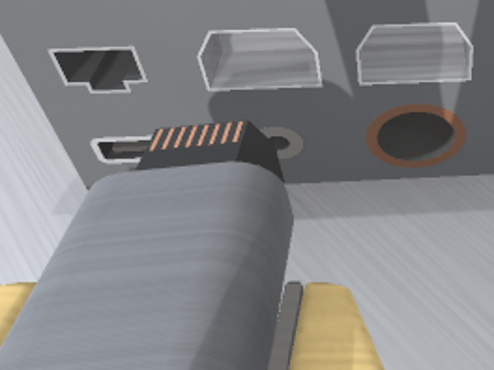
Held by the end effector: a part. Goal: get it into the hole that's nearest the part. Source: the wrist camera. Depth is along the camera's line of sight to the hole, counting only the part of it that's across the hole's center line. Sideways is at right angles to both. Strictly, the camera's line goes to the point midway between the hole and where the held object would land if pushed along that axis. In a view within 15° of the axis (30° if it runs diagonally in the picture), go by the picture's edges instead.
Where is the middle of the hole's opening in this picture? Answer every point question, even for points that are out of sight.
(259, 60)
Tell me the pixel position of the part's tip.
(213, 155)
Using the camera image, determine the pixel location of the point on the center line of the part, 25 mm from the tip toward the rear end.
(142, 354)
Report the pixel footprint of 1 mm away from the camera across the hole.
4.3
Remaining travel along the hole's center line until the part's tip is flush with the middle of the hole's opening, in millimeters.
16.0 mm
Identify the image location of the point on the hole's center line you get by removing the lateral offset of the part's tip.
(236, 145)
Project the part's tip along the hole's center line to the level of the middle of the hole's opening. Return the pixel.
(239, 69)
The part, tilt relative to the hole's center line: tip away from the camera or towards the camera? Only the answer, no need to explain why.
Away
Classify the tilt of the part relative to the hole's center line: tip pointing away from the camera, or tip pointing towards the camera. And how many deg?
Away, 6.8°
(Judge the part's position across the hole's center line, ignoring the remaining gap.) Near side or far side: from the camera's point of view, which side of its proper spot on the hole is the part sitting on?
Far side
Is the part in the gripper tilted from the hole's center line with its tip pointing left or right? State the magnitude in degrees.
Right, 2.2°
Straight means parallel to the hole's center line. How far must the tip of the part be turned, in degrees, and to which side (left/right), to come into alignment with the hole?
2.2 degrees, left
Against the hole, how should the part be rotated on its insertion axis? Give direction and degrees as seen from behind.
Clockwise 3.9°
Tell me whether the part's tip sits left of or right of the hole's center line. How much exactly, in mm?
Left, 2.7 mm
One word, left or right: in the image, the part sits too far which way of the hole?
left
